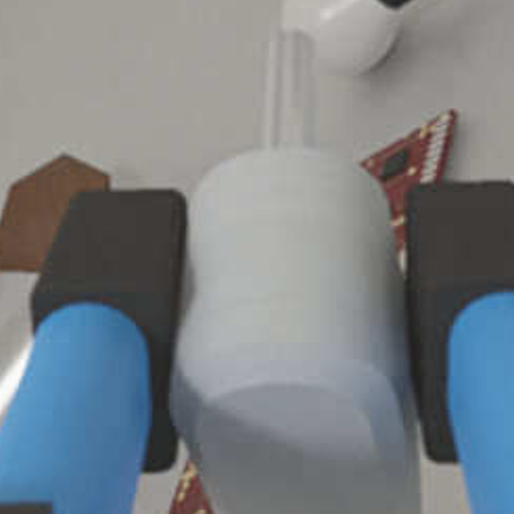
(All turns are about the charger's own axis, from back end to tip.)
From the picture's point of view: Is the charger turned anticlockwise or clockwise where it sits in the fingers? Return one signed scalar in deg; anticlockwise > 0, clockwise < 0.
10
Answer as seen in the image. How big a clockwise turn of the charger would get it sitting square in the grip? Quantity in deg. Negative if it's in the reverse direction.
10
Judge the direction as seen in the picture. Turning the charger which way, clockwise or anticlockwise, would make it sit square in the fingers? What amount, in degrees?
10 degrees clockwise
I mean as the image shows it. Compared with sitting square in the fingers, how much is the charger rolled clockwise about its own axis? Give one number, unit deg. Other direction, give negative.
-10
